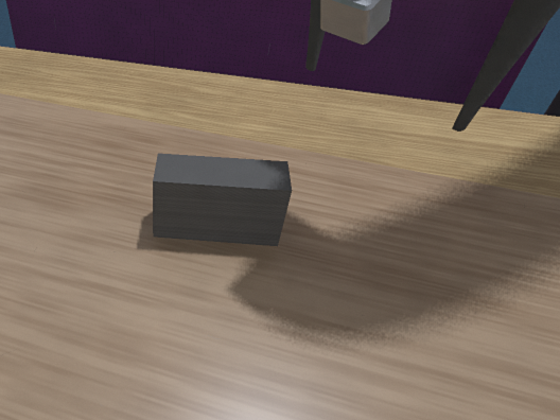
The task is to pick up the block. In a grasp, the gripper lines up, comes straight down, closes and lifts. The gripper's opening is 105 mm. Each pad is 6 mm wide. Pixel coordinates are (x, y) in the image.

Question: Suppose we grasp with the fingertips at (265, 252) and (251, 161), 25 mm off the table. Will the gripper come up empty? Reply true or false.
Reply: false
